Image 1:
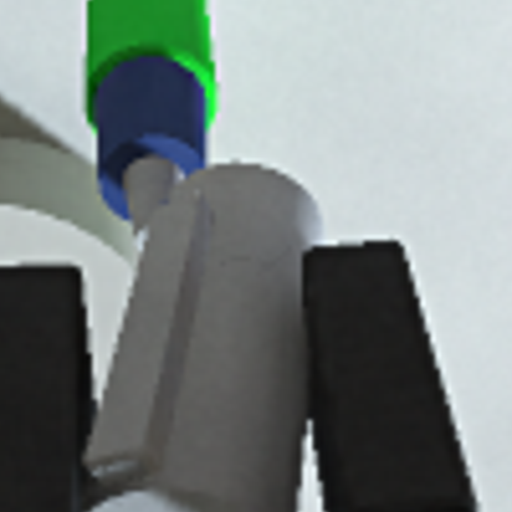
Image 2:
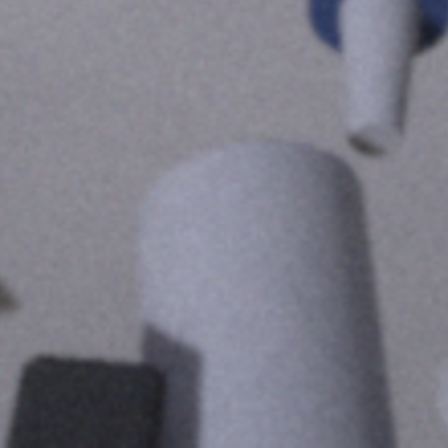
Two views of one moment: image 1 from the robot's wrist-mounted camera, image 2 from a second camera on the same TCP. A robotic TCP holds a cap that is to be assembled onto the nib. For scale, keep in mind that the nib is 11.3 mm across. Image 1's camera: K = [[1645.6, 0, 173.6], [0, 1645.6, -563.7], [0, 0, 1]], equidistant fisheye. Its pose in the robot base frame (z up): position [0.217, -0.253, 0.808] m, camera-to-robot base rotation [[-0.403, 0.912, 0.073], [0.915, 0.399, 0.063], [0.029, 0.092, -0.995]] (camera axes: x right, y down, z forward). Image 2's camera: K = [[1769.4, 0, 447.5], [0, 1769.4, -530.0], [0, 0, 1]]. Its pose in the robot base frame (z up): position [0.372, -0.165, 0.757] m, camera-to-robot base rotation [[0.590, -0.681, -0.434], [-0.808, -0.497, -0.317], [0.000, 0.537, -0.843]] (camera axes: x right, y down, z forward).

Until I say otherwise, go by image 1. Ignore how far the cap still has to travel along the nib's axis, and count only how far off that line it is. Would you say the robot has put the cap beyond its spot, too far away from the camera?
No
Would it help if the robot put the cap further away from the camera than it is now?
Yes
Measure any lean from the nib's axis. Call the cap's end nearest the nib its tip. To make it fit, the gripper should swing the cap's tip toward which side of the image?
Left
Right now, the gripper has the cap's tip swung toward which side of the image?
Right
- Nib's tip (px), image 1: (155, 241)
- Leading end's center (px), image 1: (241, 229)
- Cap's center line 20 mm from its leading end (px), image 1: (215, 371)
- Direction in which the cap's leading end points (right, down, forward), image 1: [0.13, -0.10, 0.99]
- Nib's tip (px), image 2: (375, 140)
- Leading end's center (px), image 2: (252, 206)
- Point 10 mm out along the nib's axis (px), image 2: (369, 284)
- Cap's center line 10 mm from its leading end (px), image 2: (263, 358)
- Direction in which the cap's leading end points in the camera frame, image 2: [-0.16, -0.55, 0.82]
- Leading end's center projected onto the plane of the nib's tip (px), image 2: (257, 158)
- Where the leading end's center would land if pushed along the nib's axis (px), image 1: (238, 208)
